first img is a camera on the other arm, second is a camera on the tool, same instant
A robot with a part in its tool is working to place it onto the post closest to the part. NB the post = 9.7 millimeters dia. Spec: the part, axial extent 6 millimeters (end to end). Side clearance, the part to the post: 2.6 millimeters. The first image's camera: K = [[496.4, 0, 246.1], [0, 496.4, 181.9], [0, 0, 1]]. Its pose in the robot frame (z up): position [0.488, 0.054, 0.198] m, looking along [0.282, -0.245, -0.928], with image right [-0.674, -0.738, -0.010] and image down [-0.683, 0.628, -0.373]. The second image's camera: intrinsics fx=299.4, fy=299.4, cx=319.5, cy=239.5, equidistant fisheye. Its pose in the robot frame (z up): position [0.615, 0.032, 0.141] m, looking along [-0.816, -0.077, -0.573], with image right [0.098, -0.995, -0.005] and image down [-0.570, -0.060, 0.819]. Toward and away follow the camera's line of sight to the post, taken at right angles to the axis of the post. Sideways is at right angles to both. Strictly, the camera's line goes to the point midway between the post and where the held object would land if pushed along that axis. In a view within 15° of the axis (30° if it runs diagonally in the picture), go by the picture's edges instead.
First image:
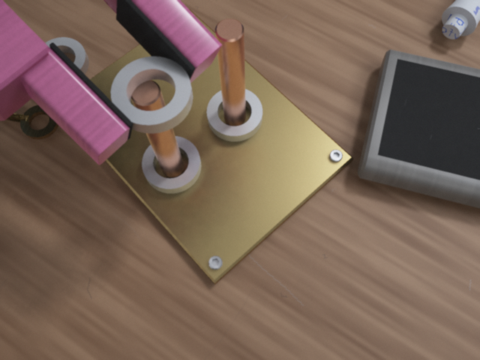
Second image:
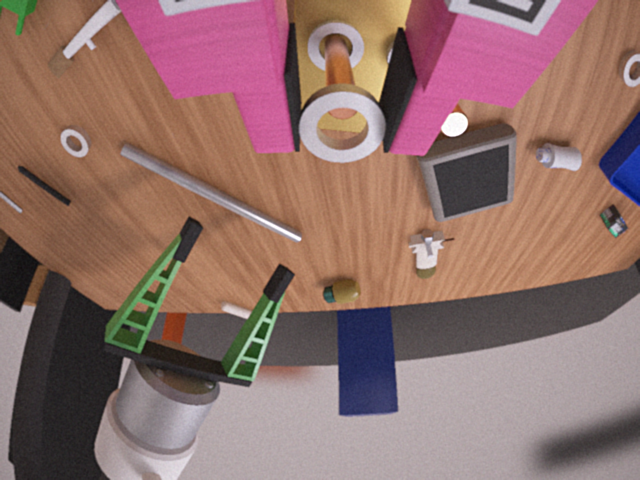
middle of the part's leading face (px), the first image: (154, 99)
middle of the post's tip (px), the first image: (145, 91)
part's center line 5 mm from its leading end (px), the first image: (151, 90)
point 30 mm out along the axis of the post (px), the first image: (121, 28)
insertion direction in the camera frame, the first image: [0.01, 0.37, 0.93]
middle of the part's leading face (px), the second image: (341, 119)
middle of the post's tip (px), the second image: (342, 106)
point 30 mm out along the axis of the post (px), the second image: (350, 176)
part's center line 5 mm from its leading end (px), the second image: (342, 128)
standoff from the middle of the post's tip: 0.2 mm
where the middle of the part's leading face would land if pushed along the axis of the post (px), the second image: (341, 119)
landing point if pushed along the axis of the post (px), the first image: (154, 99)
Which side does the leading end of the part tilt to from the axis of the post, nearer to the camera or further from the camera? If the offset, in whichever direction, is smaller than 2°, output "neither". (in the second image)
neither
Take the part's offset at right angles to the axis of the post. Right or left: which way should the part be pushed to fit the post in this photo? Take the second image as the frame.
It should be pushed to the right.
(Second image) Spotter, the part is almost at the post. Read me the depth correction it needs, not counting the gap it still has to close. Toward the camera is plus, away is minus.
+4.3 mm
